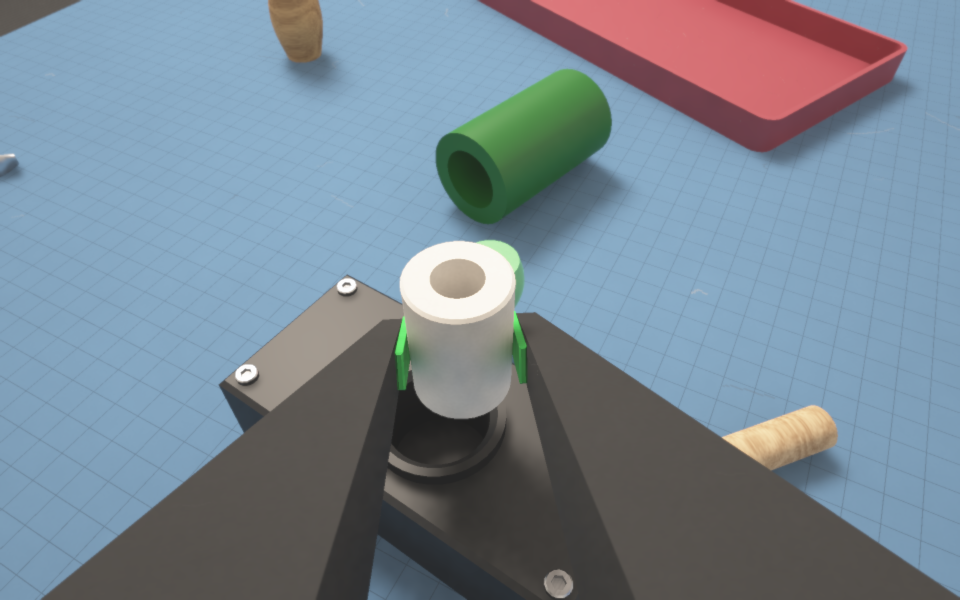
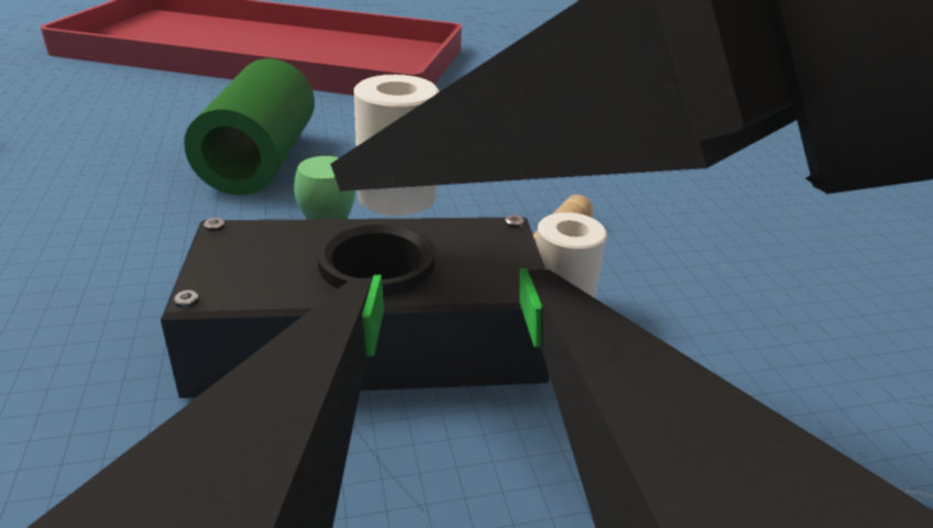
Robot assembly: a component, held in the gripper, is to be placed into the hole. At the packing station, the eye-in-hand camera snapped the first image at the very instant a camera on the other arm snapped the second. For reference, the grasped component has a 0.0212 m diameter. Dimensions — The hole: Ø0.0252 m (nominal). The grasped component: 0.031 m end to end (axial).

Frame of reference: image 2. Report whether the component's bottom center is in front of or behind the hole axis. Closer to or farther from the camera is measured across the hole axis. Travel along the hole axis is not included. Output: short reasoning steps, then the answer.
Image 2: bottom at [397, 196], hole at [376, 250]
Image 1: bottom at [462, 377], hole at [437, 412]
Let g be the gap along the axis, d the offset away from image 2's camera, and s the offset to the right in image 2
s ≈ 5.9 mm
In image 2 it looks 14.7 mm out along the axis: 0.84 g + 0.54 d - 0.01 s = 14.7
In image 1 it looks 6.3 mm across the axis (right is positive): 0.68 d + 0.74 s = 6.3
Solving: g = 15.7 mm, d = 2.8 mm
Answer: behind
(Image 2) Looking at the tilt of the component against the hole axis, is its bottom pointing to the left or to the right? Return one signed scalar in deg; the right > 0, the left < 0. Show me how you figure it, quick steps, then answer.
Bottom at [397, 196]
30 mm back along its center line: [396, 90]
If it were straight, that would be at [396, 90]
The difference has a component of 0.0 px to the right
At about 4.01 px/mm, that's 0.0 / 4.01 = 0.0 mm
Its rear end leans asin(0.0 / 30) = 0° that way
Answer: 0
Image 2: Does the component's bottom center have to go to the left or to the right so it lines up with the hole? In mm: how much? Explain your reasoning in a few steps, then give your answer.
Bottom at [397, 196], hole at [376, 250]
Gap along the axis ≈ 15.8 mm
Pushed straight in, it lands at [397, 244]
Its miss has a component of 21.0 px to the right
Scale that way ≈ 3.55 px/mm
Offset = 21.0 / 3.55 = 5.9 mm
Answer: left, 5.9 mm
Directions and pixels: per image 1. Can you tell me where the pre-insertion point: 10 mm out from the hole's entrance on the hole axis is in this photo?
[434, 388]
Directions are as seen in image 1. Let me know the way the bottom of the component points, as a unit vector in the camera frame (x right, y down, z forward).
[0.01, 0.68, 0.73]
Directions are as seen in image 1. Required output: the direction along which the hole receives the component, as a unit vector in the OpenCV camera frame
[0.01, 0.68, 0.73]
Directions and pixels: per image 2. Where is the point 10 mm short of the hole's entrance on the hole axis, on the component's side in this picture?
[375, 219]
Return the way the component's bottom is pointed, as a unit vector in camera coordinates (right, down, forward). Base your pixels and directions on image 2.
[-0.05, 0.84, 0.54]
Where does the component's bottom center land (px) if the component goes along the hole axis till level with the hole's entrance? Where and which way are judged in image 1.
[464, 416]
